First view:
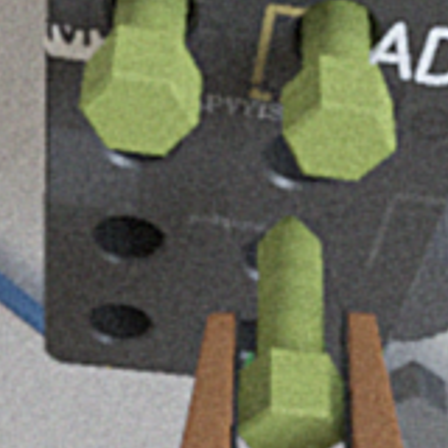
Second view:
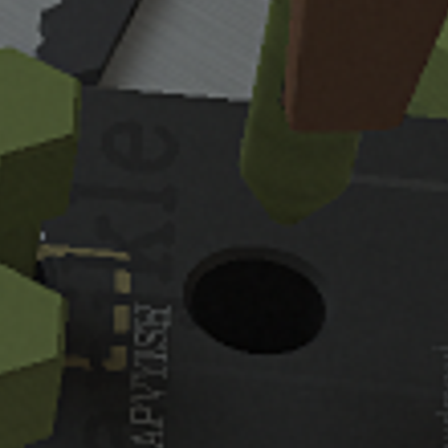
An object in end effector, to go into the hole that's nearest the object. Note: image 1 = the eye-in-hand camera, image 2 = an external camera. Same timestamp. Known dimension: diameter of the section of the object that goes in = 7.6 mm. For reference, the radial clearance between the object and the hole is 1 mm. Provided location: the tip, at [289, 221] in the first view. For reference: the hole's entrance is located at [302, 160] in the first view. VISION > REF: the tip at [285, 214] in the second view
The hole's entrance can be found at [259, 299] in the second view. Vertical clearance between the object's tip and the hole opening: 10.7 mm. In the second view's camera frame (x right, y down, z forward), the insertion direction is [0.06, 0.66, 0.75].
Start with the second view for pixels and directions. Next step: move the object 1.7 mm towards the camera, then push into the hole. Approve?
Not yet. That move goes the wrong way. Move the object 1.7 mm away from the camera. Then guide it straight in.
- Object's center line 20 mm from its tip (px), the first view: [290, 354]
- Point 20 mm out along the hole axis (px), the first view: [303, 281]
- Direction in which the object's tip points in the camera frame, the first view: [-0.01, -0.79, 0.61]
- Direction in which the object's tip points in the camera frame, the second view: [0.06, 0.66, 0.74]
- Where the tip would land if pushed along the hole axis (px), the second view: [262, 317]
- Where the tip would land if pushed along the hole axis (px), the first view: [289, 160]
